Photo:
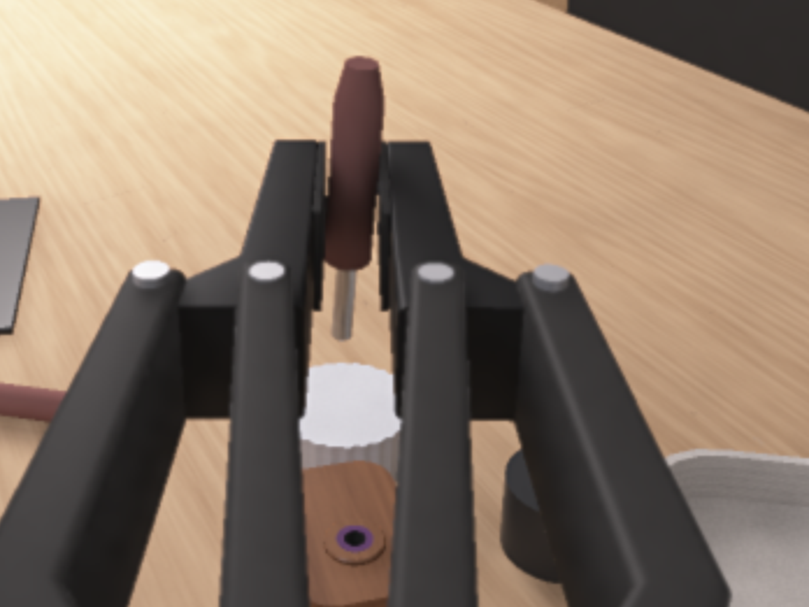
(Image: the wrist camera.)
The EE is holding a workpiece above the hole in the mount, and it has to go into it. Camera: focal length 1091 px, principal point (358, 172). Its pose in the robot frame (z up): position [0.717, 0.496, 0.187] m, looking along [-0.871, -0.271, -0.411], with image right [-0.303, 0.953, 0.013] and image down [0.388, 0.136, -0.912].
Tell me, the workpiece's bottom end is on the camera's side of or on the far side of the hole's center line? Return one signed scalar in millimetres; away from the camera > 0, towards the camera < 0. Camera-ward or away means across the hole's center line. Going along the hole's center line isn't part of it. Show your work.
Leading end at (341, 336), hole at (354, 538)
Gap along the axis ≈ 52.1 mm
Pushed straight in, it lands at (339, 548)
Its miss has a component of 10.2 px towards the camera
Scale that way ≈ 3.43 px/mm
Offset = 10.2 / 3.43 = 3.0 mm
Answer: -3.0
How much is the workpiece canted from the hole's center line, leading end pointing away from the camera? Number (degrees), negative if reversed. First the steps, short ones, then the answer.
If it were straight, the workpiece would be seen about 57° from end-on
It's seen about 52° from end-on
Its upper end leans 57 - 52 = 5° towards the camera, so its leading end points away from the camera
Answer: 5
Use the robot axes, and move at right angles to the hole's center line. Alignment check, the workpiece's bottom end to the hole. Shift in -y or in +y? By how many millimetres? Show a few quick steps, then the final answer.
Move right ≈ 3.2 mm, along [-0.30, 0.95, 0.00]
Move away from the camera ≈ 3.0 mm, along [-0.95, -0.30, 0.00]
y: 3.2 × 0.95 + 3.0 × -0.3 = 2.1 mm
Answer: +y, 2.1 mm
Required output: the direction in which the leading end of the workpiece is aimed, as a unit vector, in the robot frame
[-0.06, -0.08, -0.99]
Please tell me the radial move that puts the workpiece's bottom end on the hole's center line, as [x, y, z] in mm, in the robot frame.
[-3.8, 2.1, 0.0]
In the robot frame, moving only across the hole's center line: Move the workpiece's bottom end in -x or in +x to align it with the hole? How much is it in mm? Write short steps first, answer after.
Move right ≈ 3.2 mm, along [-0.30, 0.95, 0.00]
Move away from the camera ≈ 3.0 mm, along [-0.95, -0.30, 0.00]
x: 3.2 × -0.3 + 3.0 × -0.95 = -3.8 mm
Answer: -x, 3.8 mm
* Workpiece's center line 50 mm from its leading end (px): (359, 98)
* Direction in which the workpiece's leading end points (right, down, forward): [-0.07, 0.87, 0.49]
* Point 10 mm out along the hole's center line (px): (355, 501)
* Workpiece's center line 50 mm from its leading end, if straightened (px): (343, 87)
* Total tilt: 6°
